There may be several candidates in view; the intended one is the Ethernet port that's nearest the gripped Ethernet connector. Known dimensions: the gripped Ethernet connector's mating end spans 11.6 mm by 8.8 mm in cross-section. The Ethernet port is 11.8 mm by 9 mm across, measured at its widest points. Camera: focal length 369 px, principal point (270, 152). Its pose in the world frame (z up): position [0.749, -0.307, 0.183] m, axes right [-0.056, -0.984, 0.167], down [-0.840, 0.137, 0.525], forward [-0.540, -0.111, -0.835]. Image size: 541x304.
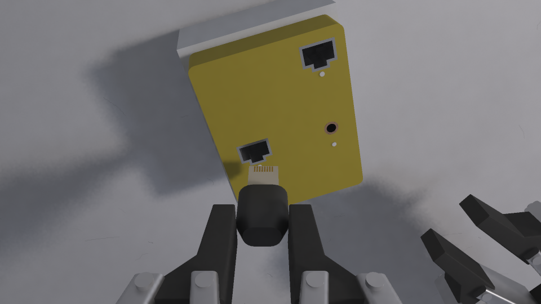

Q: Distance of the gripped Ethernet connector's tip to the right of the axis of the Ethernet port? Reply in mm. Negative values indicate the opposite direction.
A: 1.5
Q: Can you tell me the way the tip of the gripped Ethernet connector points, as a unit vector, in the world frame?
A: [0.02, -0.17, -0.99]
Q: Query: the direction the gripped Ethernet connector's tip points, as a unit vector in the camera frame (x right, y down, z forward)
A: [0.00, -0.56, 0.83]
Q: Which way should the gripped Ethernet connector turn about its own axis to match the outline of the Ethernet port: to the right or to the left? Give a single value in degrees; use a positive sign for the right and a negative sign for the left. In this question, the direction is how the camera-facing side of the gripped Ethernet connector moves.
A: -14
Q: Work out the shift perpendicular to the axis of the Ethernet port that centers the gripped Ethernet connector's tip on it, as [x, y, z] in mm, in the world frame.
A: [2.6, 1.8, 0.0]
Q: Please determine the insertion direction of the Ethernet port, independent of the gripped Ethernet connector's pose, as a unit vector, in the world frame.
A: [0.00, 0.00, -1.00]
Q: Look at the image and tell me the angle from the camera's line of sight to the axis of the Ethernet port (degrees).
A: 33 degrees
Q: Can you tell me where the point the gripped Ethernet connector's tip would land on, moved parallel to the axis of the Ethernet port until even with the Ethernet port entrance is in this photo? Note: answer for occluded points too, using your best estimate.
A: (259, 155)
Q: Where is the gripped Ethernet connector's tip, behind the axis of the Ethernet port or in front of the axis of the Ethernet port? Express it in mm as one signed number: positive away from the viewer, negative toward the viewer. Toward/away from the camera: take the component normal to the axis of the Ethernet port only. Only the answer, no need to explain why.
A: 2.9
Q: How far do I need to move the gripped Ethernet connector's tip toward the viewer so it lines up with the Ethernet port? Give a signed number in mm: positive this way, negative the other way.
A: 2.9
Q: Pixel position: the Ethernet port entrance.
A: (254, 151)
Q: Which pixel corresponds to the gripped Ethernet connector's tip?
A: (263, 172)
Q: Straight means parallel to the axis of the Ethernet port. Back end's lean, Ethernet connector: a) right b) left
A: b
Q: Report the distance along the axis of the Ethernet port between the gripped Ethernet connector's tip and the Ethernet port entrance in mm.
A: 12.7 mm
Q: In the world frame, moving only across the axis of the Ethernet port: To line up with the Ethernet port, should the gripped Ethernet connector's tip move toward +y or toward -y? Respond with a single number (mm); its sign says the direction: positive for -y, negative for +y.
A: -1.8
